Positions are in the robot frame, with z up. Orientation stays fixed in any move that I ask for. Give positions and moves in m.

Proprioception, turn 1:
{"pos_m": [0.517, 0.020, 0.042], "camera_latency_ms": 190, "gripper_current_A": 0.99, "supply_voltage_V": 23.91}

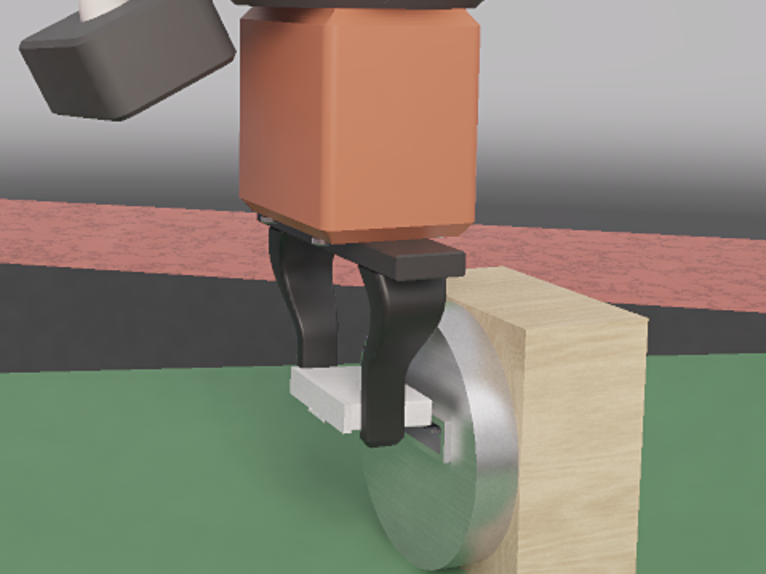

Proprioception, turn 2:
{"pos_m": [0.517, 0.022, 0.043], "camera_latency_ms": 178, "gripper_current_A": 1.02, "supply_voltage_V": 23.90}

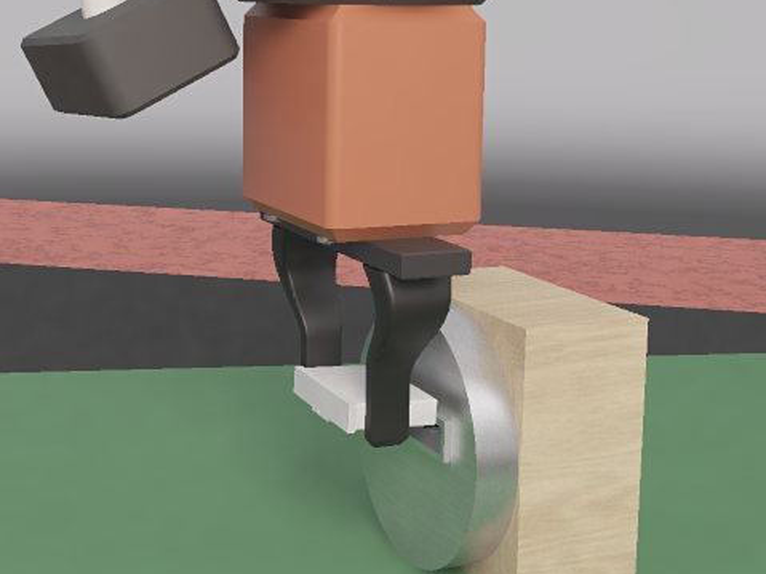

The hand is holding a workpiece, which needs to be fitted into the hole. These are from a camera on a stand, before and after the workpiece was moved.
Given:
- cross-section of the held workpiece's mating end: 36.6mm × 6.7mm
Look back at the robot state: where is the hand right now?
[0.517, 0.022, 0.043]
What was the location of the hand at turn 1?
[0.517, 0.020, 0.042]
